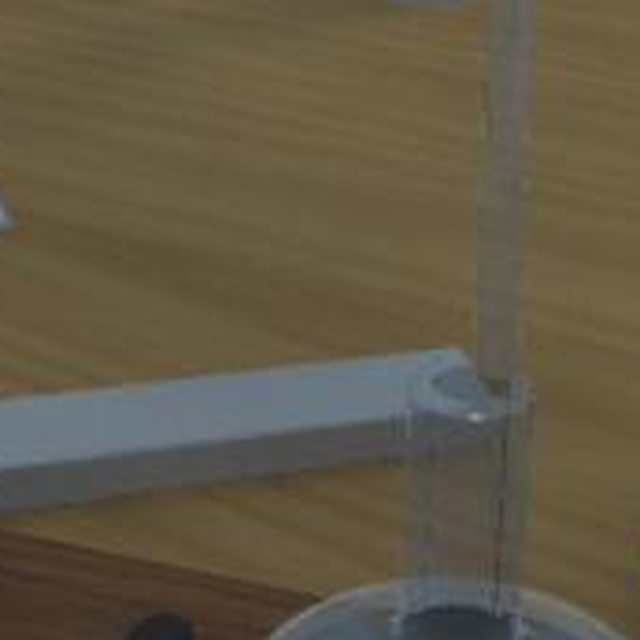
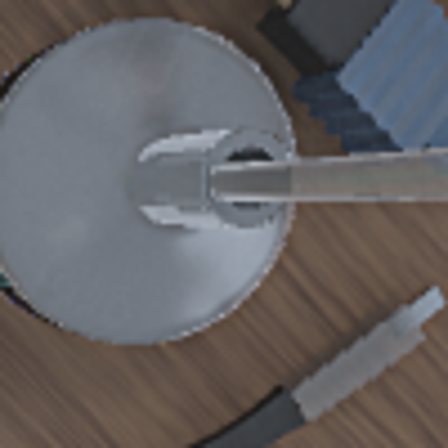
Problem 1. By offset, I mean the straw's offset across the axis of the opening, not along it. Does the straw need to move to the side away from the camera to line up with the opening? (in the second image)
Yes
